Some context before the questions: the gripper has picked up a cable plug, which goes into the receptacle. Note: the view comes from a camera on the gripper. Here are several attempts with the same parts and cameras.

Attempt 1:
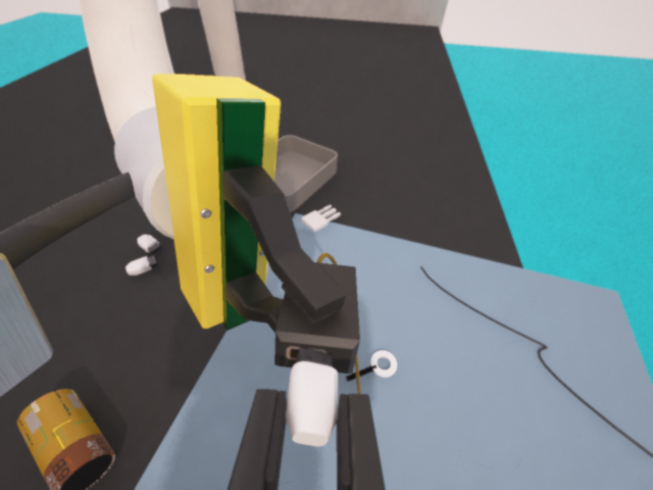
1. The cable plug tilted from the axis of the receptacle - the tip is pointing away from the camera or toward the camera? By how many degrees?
toward, 1°

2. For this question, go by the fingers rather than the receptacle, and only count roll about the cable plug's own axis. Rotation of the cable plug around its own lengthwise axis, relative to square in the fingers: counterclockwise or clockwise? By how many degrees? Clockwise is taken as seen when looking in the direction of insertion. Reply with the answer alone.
clockwise, 14°

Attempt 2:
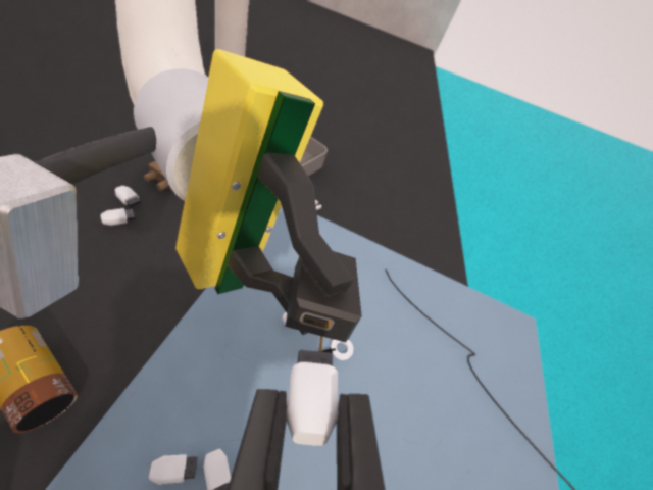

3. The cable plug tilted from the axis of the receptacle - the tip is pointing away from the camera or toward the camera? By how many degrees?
0°

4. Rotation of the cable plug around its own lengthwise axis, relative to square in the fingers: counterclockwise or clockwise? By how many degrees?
clockwise, 5°

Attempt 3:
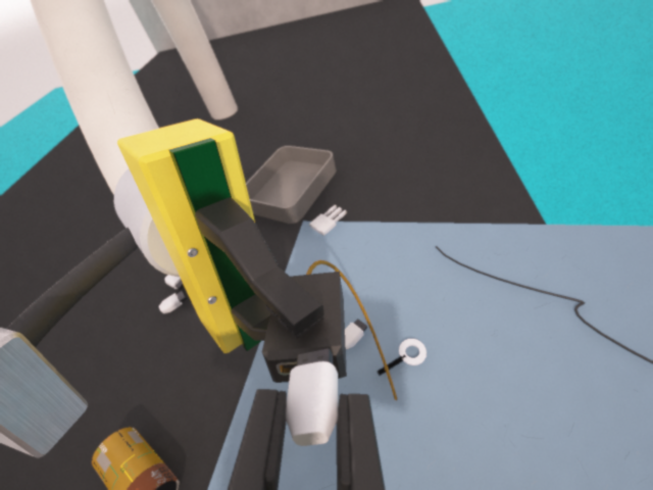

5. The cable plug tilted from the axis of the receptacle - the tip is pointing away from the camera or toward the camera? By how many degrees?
0°

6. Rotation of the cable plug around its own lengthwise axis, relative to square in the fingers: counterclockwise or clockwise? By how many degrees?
counterclockwise, 21°

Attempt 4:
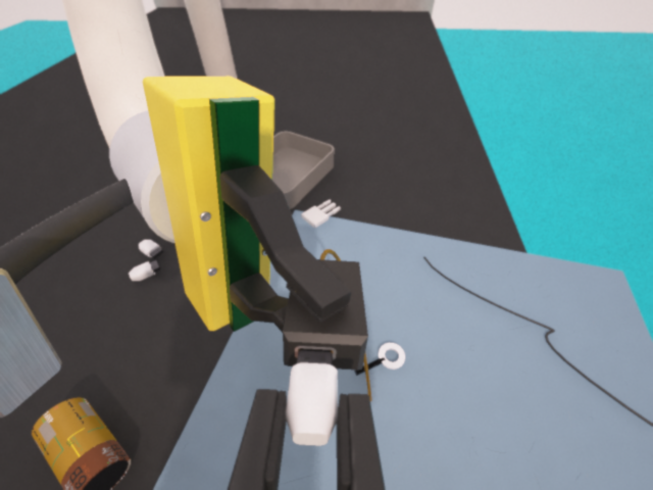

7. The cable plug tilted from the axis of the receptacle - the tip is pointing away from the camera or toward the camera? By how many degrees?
0°

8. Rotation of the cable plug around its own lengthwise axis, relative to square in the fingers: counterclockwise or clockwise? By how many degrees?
0°

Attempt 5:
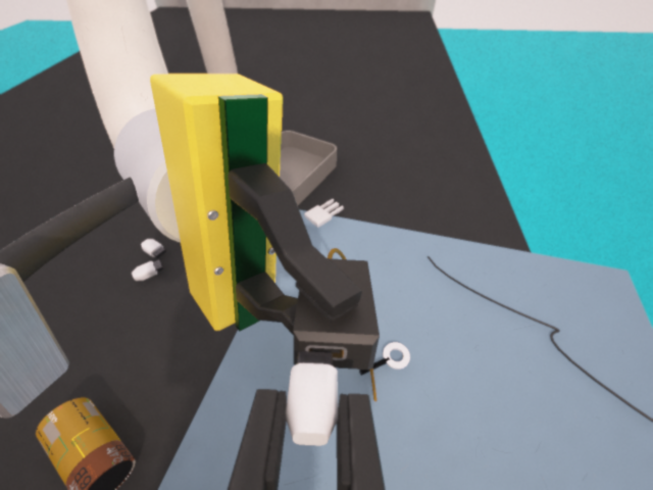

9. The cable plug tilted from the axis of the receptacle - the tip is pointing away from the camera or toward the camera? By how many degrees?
away, 1°

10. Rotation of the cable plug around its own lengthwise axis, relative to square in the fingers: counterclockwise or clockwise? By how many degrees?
0°

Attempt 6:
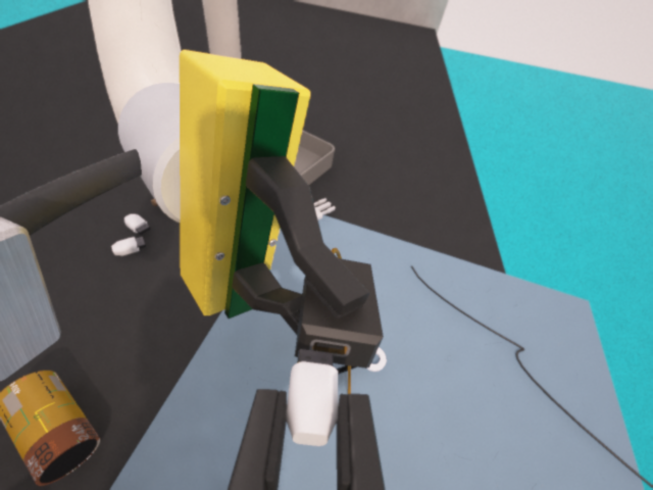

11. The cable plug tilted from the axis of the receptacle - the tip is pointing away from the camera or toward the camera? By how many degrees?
0°

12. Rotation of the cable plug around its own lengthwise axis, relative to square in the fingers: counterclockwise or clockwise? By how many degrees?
clockwise, 7°

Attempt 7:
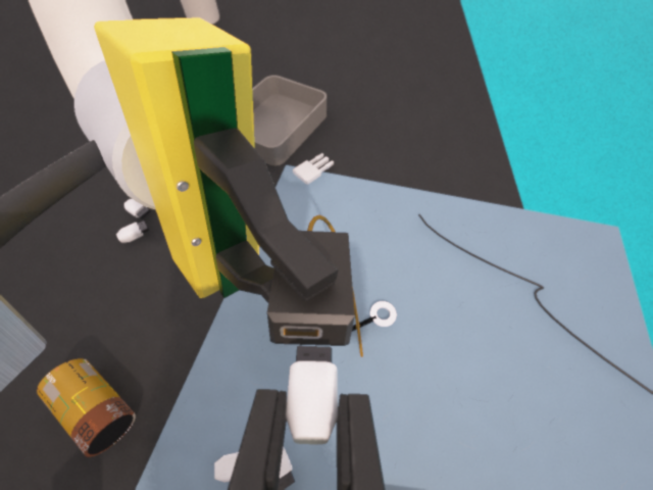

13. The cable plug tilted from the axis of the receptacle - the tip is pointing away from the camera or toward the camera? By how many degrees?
0°

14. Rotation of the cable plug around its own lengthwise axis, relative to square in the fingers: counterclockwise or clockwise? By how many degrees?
0°
